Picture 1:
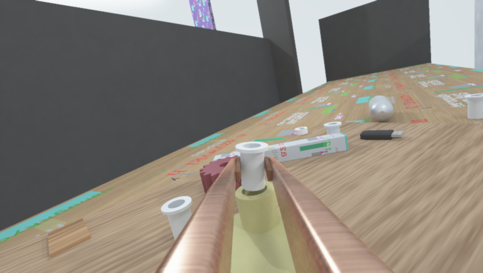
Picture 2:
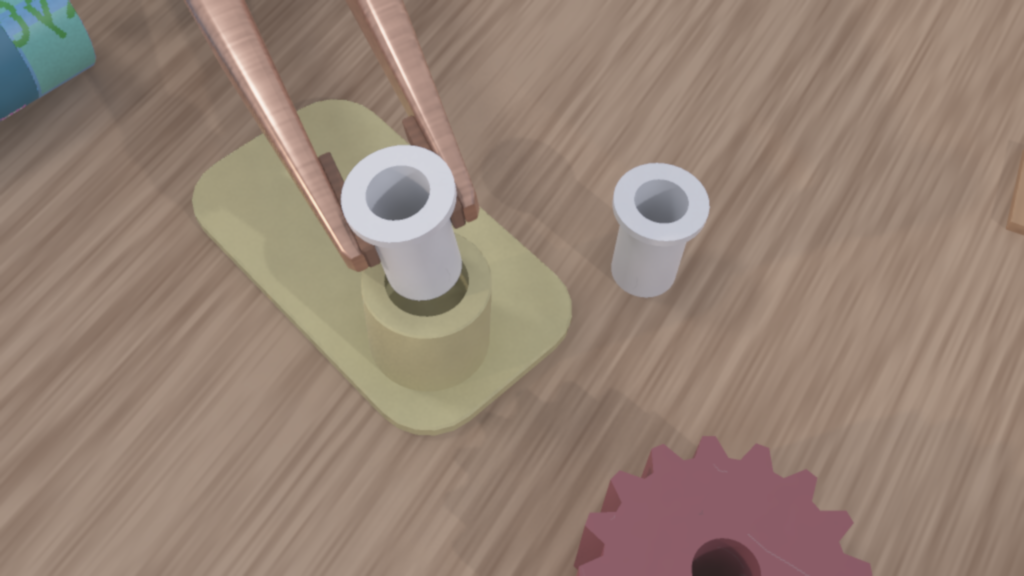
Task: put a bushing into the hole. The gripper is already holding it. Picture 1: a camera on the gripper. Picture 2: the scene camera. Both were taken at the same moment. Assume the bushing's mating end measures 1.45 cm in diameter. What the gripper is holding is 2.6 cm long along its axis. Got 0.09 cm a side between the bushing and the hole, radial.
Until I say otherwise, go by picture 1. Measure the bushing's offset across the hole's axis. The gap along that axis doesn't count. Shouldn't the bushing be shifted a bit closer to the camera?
No

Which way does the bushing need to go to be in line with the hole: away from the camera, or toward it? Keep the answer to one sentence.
It needs to go away from the camera.

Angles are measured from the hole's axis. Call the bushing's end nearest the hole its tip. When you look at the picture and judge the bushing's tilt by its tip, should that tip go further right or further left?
The tip should go further right.

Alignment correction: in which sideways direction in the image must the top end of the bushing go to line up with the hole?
Left

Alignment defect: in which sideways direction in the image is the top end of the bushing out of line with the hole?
Right
